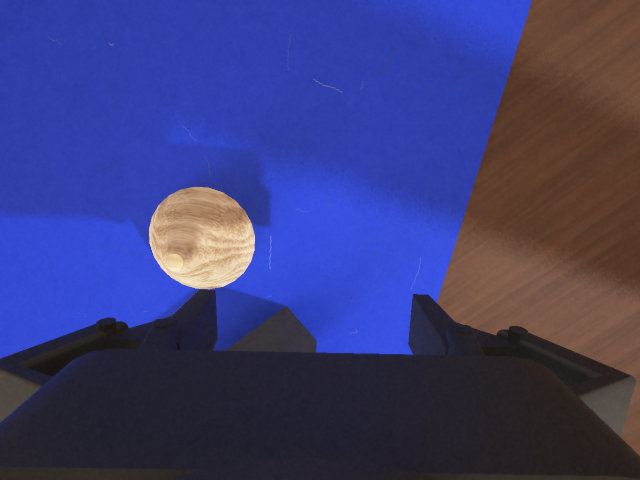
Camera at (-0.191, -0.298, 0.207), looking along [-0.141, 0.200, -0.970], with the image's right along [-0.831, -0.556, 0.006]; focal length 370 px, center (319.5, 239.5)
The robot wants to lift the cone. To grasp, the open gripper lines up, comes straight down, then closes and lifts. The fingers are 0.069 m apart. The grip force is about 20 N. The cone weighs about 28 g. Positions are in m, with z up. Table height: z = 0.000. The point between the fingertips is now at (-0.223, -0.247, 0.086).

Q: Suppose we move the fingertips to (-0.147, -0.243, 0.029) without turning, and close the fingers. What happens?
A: The fingers miss it, and close on air.

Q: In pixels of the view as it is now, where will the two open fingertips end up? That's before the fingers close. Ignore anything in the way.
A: (105, 190) and (249, 193)

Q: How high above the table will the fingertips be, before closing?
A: 0.029 m
